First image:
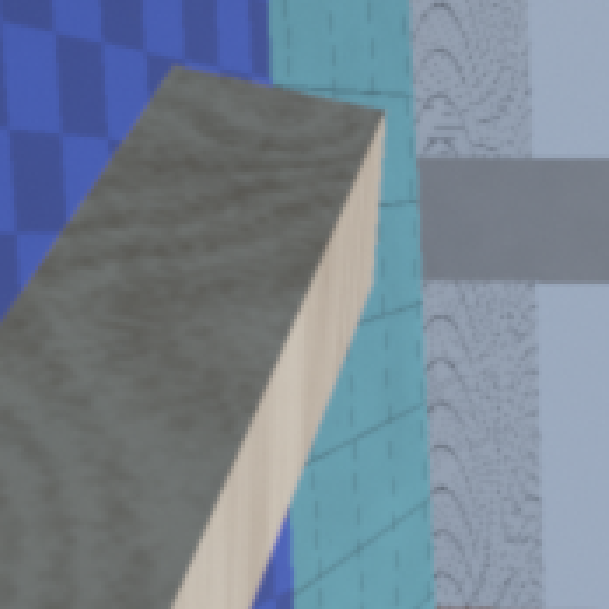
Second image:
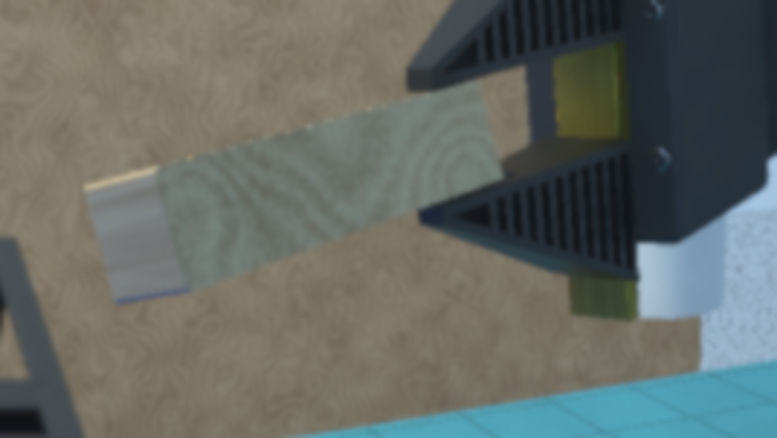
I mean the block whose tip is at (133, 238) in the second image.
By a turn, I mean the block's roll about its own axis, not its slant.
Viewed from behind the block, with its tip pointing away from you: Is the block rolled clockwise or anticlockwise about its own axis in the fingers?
Clockwise

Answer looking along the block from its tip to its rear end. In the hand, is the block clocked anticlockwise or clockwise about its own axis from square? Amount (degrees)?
Anticlockwise, 13°
